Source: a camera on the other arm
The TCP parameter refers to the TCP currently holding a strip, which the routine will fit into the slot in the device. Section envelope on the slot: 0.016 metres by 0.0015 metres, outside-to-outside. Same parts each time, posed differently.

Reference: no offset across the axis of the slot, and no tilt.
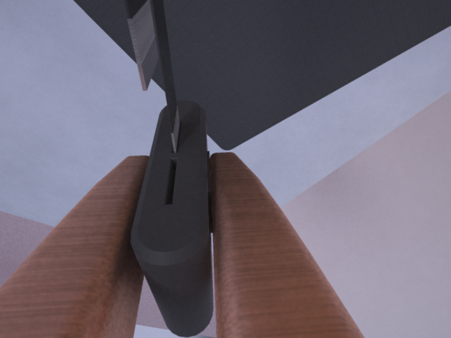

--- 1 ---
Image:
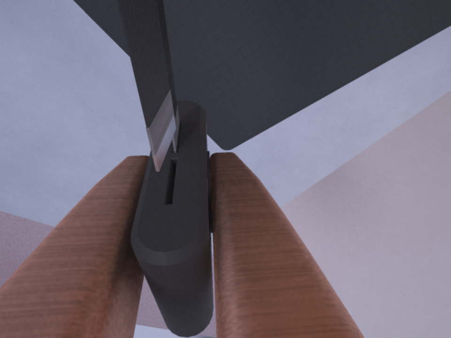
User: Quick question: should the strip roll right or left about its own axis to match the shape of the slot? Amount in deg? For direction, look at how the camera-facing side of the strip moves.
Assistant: 8° right

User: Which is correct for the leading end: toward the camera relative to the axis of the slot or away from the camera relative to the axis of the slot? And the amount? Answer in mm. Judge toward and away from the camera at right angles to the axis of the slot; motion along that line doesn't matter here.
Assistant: 2 mm toward

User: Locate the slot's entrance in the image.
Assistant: [171, 178]

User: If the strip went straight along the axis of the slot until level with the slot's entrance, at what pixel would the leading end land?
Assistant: [173, 183]

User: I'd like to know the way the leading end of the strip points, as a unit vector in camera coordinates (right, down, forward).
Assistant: [-0.01, 0.74, 0.67]

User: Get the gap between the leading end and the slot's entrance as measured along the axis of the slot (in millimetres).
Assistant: 11

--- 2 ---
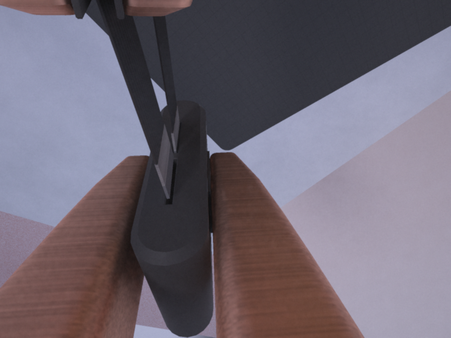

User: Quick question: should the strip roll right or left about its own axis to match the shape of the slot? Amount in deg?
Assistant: 1° left

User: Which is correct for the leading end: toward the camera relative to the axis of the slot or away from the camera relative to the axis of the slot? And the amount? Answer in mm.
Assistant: 0 mm

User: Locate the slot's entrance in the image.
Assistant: [171, 178]

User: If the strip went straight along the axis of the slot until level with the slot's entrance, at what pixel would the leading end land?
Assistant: [171, 179]

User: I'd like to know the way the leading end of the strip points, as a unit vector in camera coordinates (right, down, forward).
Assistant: [0.09, 0.74, 0.67]

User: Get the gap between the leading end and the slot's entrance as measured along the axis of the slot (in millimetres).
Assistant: 1

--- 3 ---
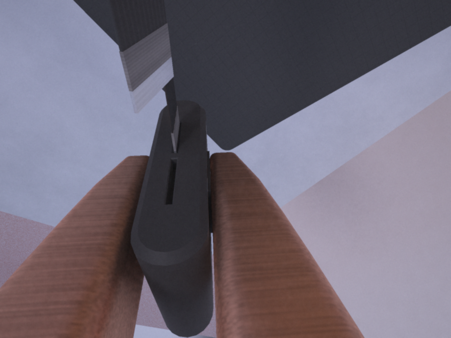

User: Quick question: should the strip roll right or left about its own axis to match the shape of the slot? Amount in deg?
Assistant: 19° right

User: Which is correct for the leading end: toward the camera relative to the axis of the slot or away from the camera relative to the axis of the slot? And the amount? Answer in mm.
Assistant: 0 mm

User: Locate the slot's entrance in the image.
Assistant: [171, 178]

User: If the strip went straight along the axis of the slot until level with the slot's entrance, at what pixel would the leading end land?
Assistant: [172, 179]

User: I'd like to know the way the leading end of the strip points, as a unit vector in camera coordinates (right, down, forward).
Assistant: [-0.03, 0.72, 0.69]

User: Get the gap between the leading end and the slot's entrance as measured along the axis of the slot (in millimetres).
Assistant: 23

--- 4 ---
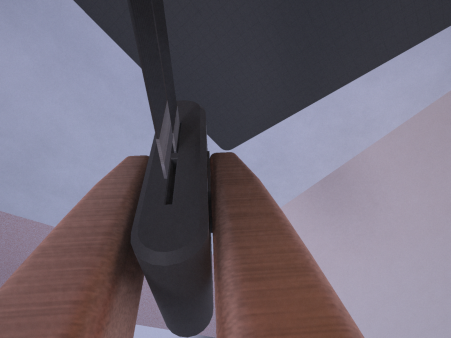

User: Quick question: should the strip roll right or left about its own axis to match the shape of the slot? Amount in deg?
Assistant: 0°

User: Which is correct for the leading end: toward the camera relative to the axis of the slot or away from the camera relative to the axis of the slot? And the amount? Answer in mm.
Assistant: 0 mm

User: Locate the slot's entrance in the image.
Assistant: [171, 178]

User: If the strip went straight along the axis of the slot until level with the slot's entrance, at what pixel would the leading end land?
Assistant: [173, 178]

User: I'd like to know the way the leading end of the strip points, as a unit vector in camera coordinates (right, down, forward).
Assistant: [-0.01, 0.74, 0.67]

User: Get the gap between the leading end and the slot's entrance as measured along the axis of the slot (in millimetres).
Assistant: 7

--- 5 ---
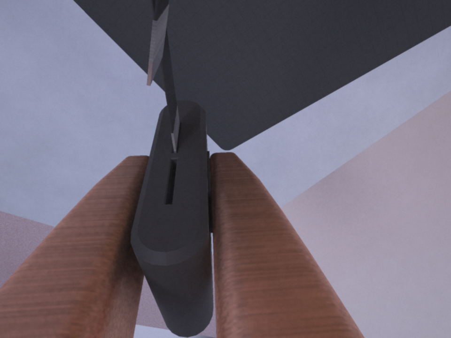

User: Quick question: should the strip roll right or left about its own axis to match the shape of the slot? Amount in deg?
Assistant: 1° right

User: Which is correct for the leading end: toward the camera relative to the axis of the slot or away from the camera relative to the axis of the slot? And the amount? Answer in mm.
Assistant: 3 mm away

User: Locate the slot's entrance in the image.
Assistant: [171, 178]

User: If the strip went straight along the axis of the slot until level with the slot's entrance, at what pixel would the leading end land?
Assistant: [173, 170]

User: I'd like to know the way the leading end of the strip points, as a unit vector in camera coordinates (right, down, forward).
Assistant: [-0.28, 0.73, 0.62]

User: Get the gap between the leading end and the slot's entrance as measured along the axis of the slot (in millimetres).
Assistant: 26

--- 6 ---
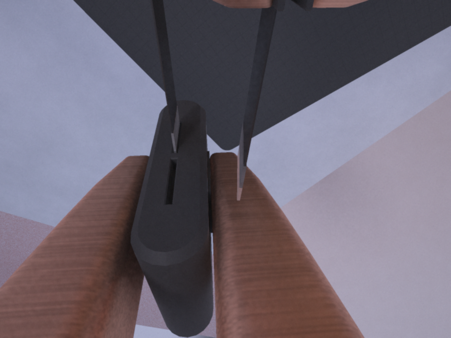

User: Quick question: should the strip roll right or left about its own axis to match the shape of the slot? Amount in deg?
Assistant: 6° right

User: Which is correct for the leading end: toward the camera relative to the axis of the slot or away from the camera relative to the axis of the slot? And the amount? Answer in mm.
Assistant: 3 mm toward

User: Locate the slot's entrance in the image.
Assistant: [171, 178]

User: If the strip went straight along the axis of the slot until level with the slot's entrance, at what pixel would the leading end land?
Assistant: [238, 184]

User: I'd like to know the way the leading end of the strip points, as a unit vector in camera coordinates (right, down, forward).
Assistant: [-0.09, 0.73, 0.68]

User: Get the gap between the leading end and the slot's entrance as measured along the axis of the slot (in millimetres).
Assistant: 3

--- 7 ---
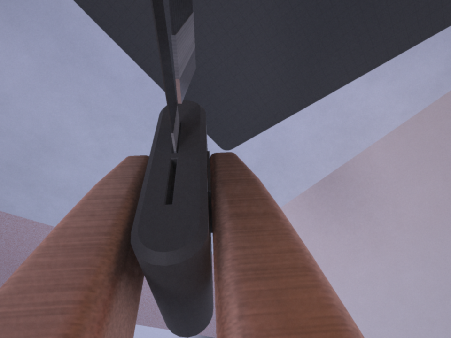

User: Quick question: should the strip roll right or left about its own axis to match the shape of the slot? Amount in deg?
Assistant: 8° right

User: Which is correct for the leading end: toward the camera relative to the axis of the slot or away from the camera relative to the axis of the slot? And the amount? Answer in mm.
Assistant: 2 mm toward

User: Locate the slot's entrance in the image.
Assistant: [171, 178]

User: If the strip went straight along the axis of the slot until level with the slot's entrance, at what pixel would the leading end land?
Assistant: [197, 181]

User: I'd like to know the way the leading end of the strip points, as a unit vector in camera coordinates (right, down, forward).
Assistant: [-0.03, 0.75, 0.67]

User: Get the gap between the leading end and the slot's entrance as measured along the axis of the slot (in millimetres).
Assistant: 25
